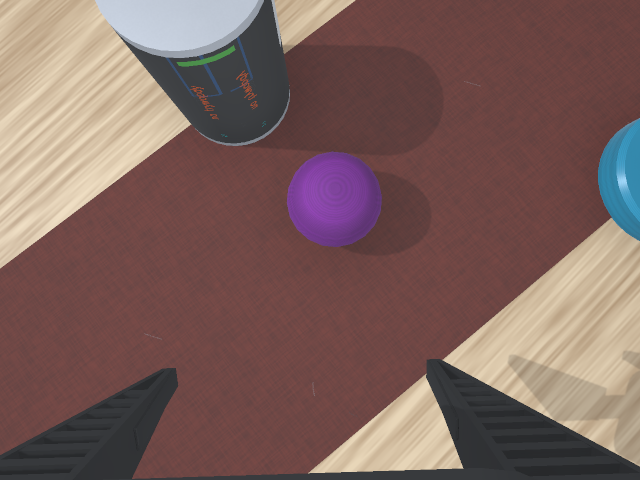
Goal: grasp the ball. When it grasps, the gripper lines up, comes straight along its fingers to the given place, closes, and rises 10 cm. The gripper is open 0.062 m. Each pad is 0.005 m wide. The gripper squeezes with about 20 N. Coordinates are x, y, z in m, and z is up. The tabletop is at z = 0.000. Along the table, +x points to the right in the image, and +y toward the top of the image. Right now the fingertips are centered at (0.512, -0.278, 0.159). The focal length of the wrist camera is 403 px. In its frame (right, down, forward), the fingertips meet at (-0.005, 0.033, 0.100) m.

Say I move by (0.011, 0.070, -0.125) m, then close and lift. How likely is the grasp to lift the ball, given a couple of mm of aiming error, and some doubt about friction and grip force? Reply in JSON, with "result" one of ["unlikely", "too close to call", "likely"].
{"result": "likely"}

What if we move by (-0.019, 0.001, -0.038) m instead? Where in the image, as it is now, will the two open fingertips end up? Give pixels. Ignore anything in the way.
(162, 349) and (343, 343)

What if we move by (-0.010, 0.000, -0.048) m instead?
(198, 348) and (367, 342)
